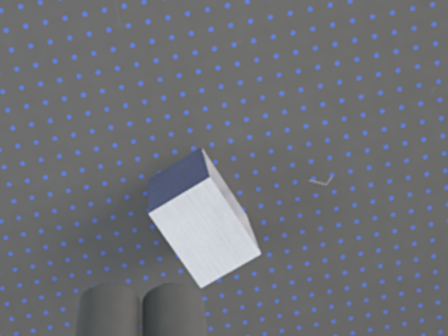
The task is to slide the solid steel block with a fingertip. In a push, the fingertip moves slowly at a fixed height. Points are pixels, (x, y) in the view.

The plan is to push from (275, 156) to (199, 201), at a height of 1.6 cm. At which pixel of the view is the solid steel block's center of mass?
(201, 214)

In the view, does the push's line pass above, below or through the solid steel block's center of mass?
Above it

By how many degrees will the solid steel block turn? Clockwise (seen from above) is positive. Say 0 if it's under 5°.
-22
